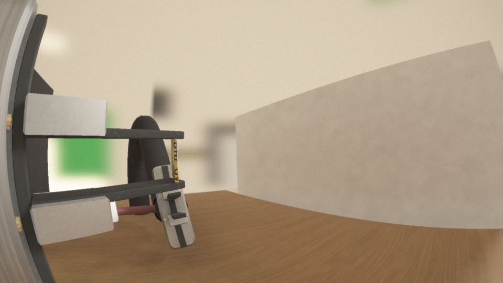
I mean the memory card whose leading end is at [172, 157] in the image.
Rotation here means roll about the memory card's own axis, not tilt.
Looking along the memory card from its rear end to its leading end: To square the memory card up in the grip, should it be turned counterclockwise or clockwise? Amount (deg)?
1° clockwise
